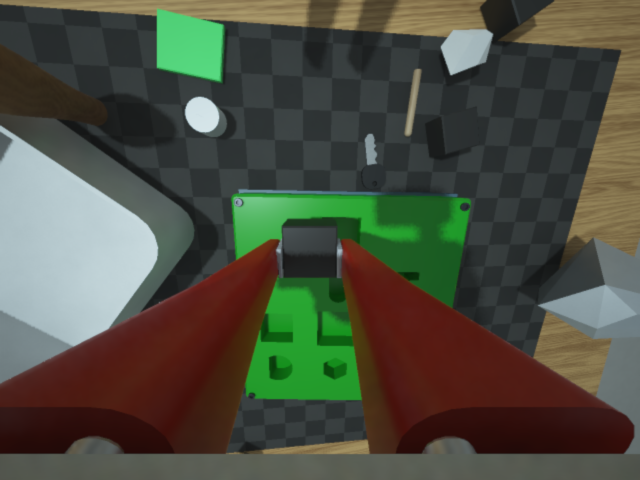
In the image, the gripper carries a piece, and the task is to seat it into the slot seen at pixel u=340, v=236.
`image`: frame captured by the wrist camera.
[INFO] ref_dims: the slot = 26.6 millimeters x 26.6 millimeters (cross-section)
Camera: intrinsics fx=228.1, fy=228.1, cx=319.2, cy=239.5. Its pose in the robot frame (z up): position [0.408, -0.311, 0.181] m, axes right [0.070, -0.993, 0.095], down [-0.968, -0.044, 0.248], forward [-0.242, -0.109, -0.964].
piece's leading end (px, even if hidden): (311, 241)
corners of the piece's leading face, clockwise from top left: (289, 219), (333, 219), (332, 261), (290, 261)
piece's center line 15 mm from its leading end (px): (310, 248)
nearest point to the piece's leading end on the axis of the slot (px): (346, 249)
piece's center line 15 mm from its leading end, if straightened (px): (310, 248)
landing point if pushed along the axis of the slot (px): (313, 229)
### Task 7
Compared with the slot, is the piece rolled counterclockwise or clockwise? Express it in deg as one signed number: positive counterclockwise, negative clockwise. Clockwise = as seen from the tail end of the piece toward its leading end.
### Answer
1
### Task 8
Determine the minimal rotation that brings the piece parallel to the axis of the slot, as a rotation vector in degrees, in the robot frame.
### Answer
[0, 0, 0]
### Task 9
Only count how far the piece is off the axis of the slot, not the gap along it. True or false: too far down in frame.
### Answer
False
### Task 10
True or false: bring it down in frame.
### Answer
True
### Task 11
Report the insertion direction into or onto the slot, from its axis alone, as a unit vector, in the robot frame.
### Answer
[0.00, -0.10, -1.00]
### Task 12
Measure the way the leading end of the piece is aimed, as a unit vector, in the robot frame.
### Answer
[0.01, -0.10, -1.00]
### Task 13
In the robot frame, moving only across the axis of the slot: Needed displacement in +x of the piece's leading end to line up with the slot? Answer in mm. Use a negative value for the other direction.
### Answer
-3.6
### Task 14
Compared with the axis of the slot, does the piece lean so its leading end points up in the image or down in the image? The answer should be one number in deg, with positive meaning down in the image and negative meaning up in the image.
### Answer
0
